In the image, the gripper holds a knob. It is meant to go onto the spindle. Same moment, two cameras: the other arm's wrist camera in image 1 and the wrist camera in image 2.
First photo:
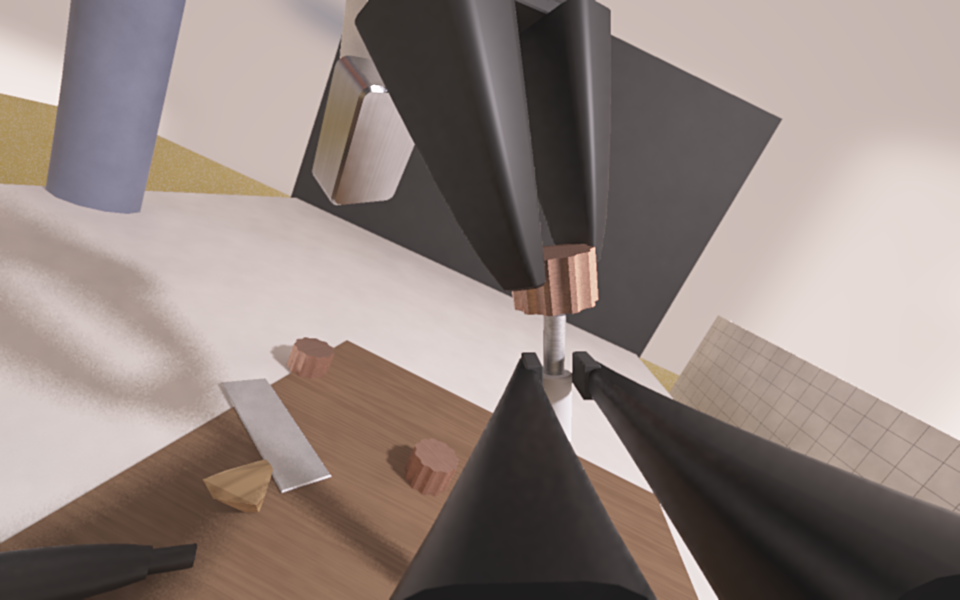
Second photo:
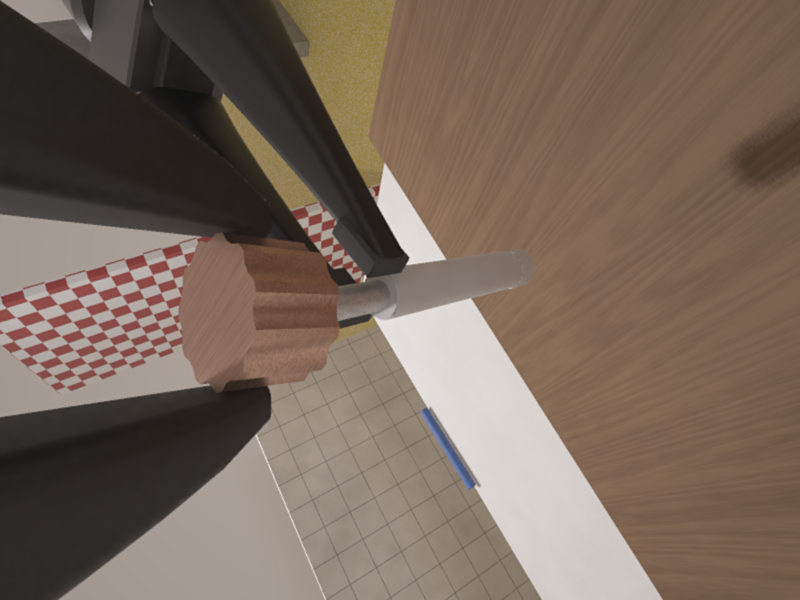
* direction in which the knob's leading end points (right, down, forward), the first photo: [0.13, 0.95, 0.27]
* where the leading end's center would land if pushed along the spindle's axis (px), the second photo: (311, 308)
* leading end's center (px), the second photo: (294, 311)
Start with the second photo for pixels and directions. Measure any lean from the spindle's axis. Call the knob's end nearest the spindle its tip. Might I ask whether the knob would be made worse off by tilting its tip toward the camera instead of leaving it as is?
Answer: No
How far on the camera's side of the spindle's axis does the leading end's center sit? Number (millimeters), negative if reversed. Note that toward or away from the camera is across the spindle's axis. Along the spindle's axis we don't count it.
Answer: -0.1
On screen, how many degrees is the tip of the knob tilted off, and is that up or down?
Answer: 9.3°, down
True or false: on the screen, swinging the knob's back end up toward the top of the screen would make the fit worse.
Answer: True
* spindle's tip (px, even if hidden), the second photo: (311, 308)
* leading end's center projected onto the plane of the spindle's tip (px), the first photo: (554, 314)
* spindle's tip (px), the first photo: (554, 314)
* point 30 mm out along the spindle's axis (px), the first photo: (555, 234)
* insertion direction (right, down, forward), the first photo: [0.01, 0.99, 0.16]
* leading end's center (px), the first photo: (554, 302)
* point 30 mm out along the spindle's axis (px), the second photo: (184, 334)
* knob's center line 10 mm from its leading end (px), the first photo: (552, 276)
